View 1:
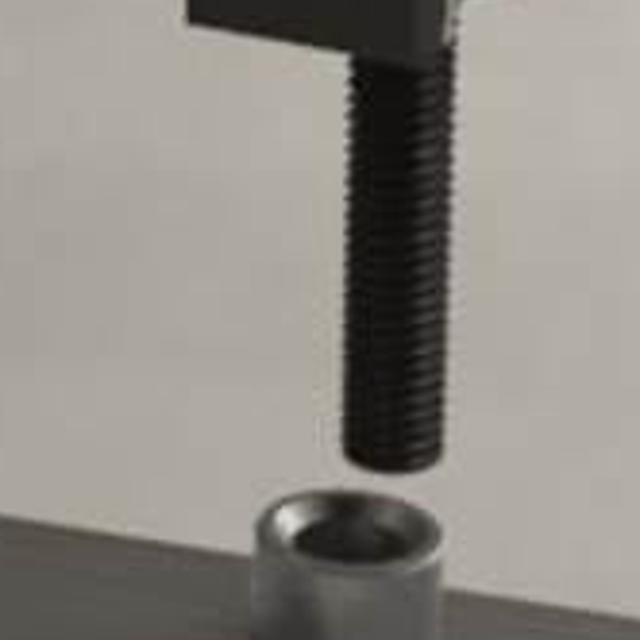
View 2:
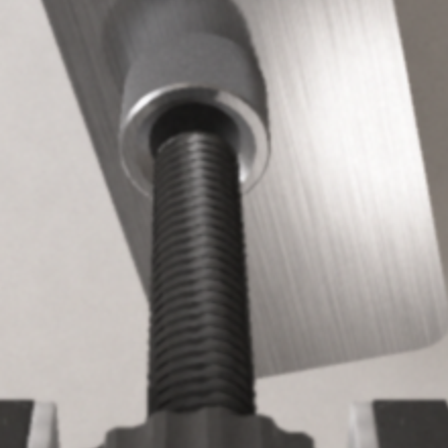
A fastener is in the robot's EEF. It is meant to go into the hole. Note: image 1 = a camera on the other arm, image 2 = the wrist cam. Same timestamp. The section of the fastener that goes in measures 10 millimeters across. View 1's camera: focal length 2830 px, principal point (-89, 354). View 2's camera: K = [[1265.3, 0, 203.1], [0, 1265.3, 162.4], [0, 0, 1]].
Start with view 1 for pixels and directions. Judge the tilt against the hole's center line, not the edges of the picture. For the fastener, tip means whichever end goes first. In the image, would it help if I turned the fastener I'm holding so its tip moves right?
No
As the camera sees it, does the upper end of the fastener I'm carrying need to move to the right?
Yes
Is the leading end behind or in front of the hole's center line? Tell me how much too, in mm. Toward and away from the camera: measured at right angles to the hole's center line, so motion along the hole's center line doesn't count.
1.8 mm in front
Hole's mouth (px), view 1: (350, 529)
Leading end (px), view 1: (391, 455)
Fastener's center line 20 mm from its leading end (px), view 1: (397, 257)
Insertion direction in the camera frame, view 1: [0.00, 0.92, 0.40]
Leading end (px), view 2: (196, 165)
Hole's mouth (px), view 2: (194, 149)
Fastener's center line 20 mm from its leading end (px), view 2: (199, 283)
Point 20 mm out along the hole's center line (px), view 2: (193, 251)
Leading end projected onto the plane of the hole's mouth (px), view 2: (197, 123)
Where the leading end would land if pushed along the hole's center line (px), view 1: (385, 540)
